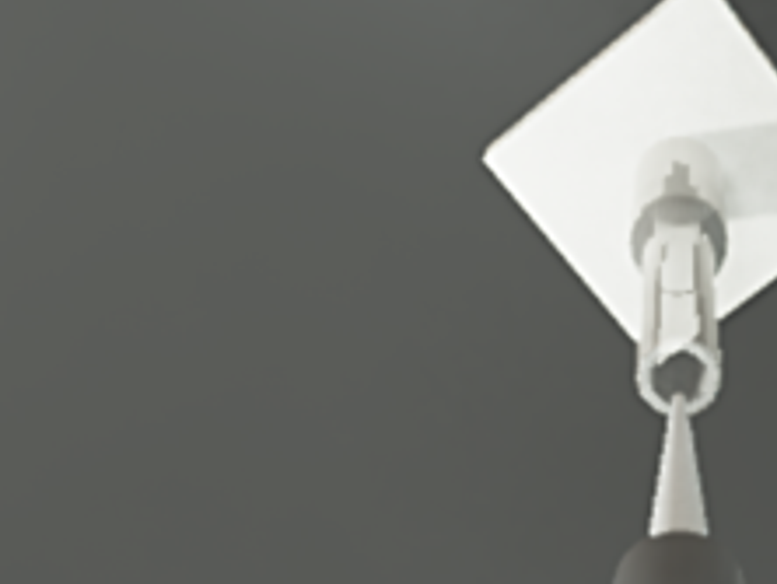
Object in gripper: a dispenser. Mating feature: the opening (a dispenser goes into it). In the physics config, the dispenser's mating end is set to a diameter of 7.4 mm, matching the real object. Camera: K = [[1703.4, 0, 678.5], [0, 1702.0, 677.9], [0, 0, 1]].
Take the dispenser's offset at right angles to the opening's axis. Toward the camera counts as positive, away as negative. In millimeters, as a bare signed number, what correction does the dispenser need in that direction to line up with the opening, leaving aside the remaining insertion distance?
-3
